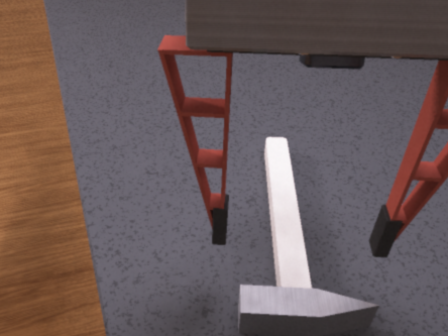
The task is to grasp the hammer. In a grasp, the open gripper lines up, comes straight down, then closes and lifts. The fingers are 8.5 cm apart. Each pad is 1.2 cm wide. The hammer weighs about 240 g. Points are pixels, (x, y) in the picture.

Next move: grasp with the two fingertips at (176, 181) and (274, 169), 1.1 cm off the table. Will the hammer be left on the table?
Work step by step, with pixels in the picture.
Way in: a finger hits the hammer at (273, 161).
Answer: Yes
